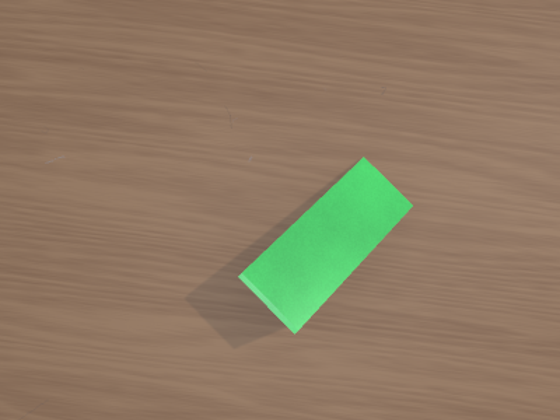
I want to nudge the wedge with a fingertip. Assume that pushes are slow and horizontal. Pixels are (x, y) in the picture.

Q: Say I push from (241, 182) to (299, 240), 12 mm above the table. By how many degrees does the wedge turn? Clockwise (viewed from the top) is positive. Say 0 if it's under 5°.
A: 0
